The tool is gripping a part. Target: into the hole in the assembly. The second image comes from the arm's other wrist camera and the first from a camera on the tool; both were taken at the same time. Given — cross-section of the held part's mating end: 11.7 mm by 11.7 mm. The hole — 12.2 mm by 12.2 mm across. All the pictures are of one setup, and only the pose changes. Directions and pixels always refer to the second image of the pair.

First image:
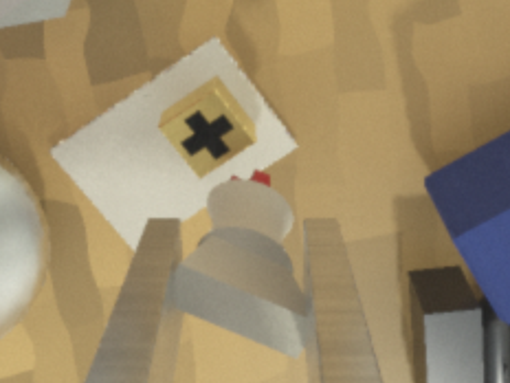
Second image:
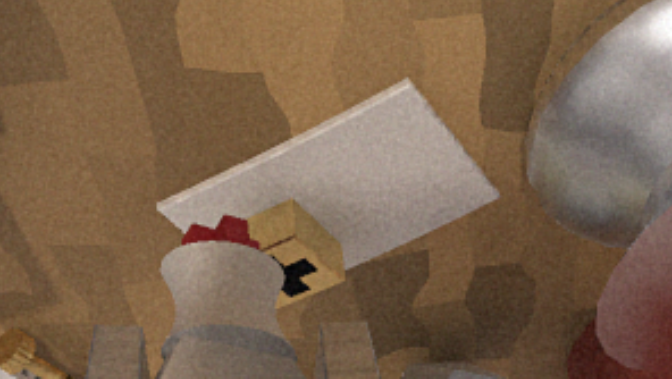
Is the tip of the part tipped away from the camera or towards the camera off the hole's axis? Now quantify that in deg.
away, 3 degrees
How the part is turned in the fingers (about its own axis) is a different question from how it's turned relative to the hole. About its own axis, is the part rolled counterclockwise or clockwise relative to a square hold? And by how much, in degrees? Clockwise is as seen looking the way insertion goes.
clockwise, 26 degrees
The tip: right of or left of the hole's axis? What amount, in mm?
left, 10 mm
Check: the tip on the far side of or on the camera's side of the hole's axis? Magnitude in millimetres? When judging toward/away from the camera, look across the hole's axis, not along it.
camera's side, 13 mm
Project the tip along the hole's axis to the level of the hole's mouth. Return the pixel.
(220, 230)

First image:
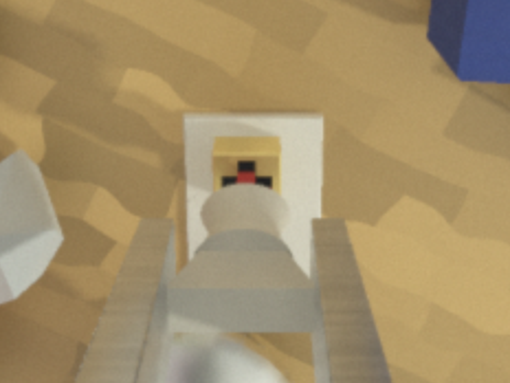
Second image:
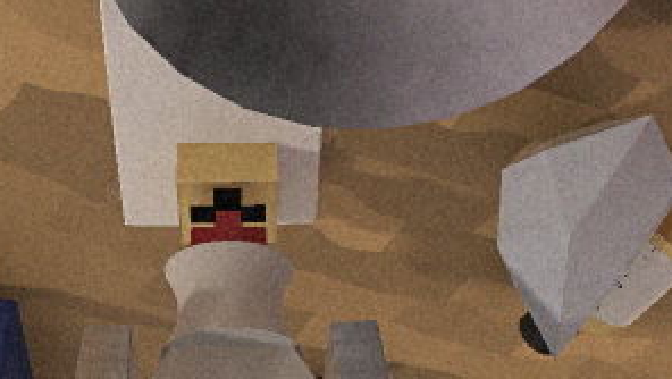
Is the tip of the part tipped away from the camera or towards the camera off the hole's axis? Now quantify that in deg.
0 degrees
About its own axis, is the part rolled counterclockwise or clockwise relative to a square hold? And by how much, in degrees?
0 degrees
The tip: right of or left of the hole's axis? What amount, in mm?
0 mm
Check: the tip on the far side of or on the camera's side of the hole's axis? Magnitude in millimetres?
0 mm
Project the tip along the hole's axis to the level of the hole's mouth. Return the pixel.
(227, 214)

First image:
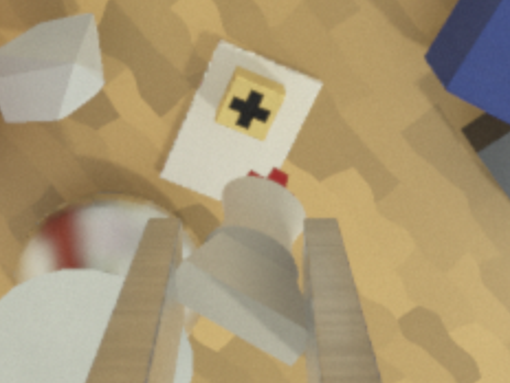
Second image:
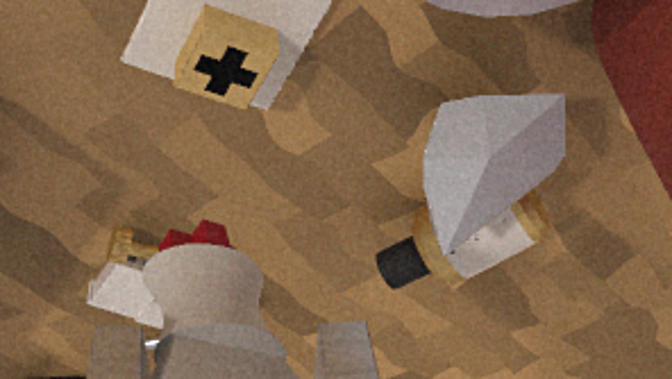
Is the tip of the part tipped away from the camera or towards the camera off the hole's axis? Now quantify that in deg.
away, 5 degrees
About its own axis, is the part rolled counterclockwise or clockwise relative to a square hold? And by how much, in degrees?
clockwise, 30 degrees
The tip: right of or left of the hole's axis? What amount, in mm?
left, 5 mm
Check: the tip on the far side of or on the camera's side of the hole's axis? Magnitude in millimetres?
far side, 1 mm
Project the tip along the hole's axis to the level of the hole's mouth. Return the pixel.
(199, 76)
